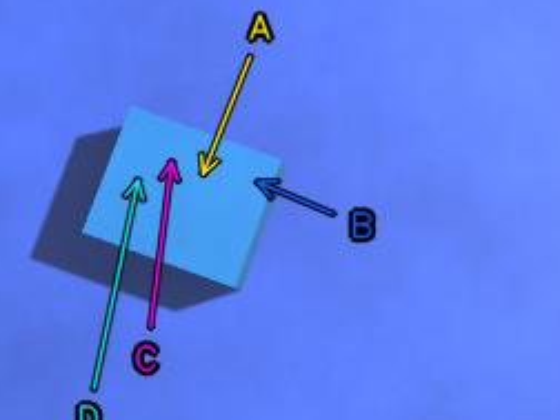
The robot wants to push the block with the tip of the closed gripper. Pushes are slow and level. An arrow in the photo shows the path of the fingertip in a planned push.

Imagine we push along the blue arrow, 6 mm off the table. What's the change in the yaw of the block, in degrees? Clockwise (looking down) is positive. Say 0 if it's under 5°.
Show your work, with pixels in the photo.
The push goes from [333, 213] to [258, 182].
In the photo, it goes mostly left.
The center of mass is at [188, 200]. Projected to the push's height, it's at [191, 203].
The push's line passes above the center of mass.
Pushing left, above the center of mass, turns it counterclockwise.
Answer: -9
